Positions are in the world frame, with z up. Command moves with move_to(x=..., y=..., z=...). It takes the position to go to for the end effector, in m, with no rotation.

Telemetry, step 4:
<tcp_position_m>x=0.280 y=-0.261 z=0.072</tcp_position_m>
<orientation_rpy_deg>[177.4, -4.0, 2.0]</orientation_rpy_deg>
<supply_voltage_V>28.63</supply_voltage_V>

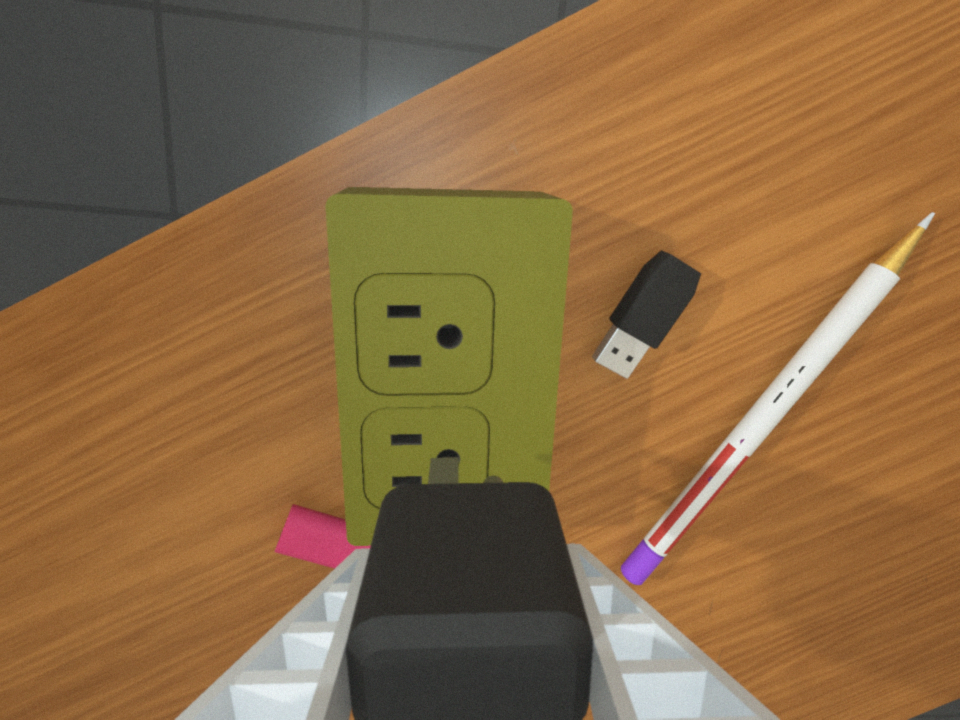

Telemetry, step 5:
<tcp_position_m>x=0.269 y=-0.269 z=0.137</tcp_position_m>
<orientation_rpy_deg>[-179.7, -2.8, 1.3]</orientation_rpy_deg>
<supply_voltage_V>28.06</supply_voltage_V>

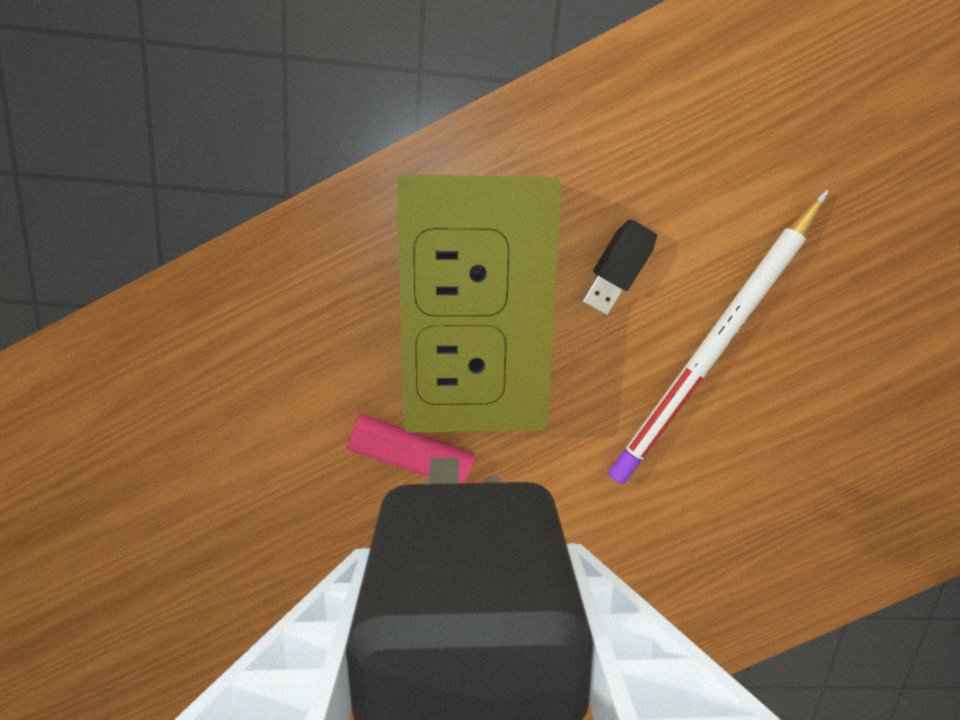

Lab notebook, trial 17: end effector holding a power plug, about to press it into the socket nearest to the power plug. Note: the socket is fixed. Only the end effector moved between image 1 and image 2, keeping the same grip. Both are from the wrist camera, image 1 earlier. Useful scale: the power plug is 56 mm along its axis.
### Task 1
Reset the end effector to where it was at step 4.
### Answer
move_to(x=0.280, y=-0.261, z=0.072)
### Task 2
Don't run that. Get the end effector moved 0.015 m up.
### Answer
move_to(x=0.269, y=-0.269, z=0.152)
